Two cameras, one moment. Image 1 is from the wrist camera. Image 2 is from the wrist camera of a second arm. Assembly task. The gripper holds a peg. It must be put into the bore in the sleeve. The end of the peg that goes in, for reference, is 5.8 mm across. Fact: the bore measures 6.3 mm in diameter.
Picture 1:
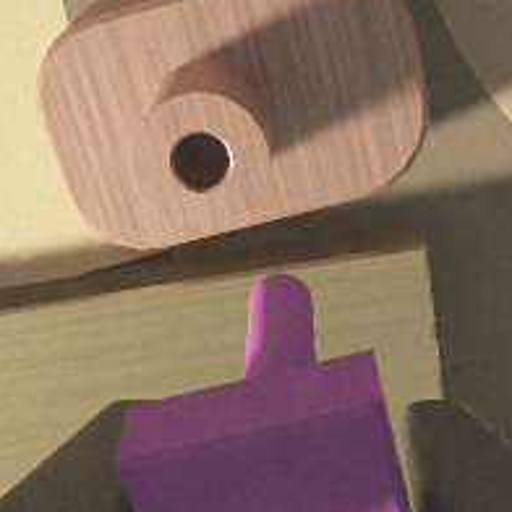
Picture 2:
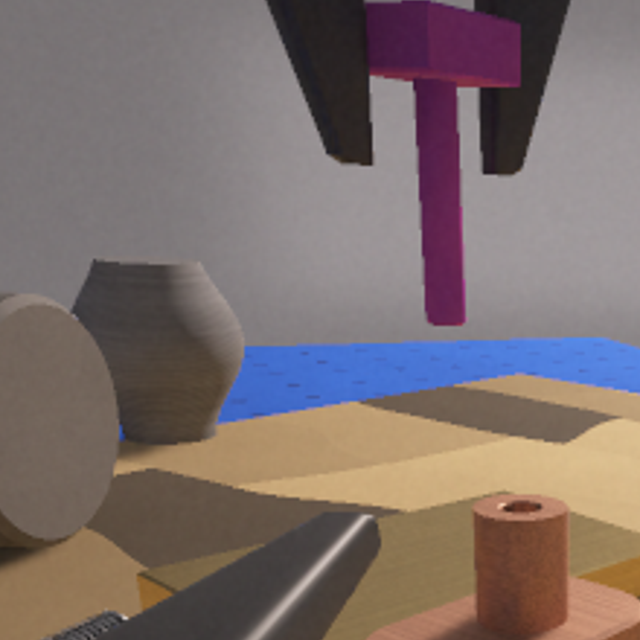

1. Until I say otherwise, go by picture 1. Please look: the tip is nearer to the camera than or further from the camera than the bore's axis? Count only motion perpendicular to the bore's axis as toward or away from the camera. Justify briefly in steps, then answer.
Picture 1: tip at (281, 301), bore at (201, 161)
Picture 2: tip at (446, 323), bore at (520, 506)
Let g be the gap along the axis, d the offset away from picture 1's camera, and s the offset to the right in picture 1
s ≈ 9.5 mm
In picture 1 it looks 10.3 mm out along the axis: 0.27 g + 0.96 d - 0.12 s = 10.3
In picture 2 it looks 27.4 mm out along the axis: 0.96 g + 0.26 d - 0.12 s = 27.4
Solving: g = 28.7 mm, d = 3.8 mm
Answer: further
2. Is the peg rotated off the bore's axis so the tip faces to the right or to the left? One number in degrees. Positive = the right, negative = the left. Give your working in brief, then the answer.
Tip at (281, 301)
30 mm back along its center line: (280, 458)
If it were straight, that would be at (279, 458)
The difference has a component of 1.7 px to the right
At about 14.1 px/mm, that's 1.7 / 14.1 = 0.1 mm
Its tail end leans asin(0.1 / 30) = 0° that way
Answer: 0
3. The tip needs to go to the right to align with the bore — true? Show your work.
Tip at (281, 301), bore at (201, 161)
Gap along the axis ≈ 28.7 mm
Pushed straight in, it lands at (282, 207)
Its miss has a component of 85.5 px to the right
Scale that way ≈ 8.96 px/mm
Offset = 85.5 / 8.96 = 9.5 mm
Answer: no
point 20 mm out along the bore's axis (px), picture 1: (188, 217)
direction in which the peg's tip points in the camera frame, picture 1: [0.00, -0.50, 0.87]
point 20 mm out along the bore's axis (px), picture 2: (518, 383)
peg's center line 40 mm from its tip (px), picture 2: (432, 25)
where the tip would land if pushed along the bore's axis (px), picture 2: (454, 507)
